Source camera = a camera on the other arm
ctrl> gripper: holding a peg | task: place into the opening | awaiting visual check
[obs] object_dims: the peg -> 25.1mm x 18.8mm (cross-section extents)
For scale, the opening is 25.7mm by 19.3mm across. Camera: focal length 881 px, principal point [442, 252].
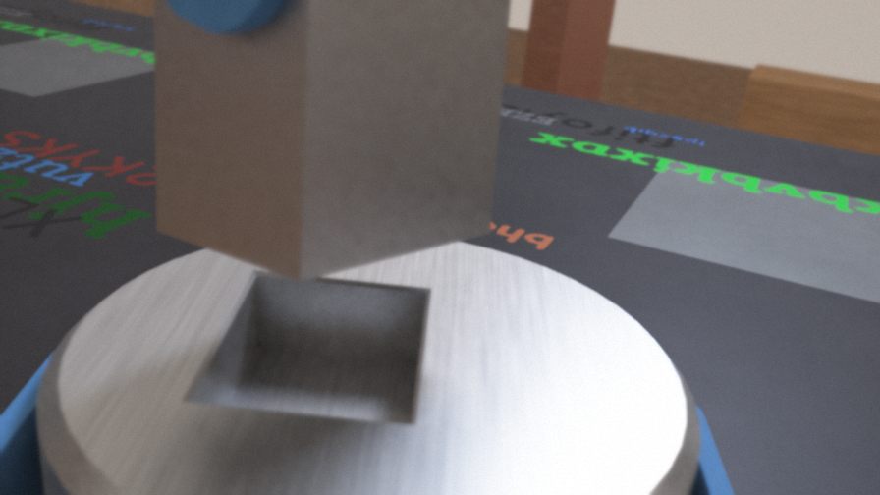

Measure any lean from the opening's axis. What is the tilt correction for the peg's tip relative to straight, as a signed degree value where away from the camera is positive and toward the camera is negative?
+9°
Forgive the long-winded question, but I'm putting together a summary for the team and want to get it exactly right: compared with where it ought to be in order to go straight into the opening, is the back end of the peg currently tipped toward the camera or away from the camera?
Away
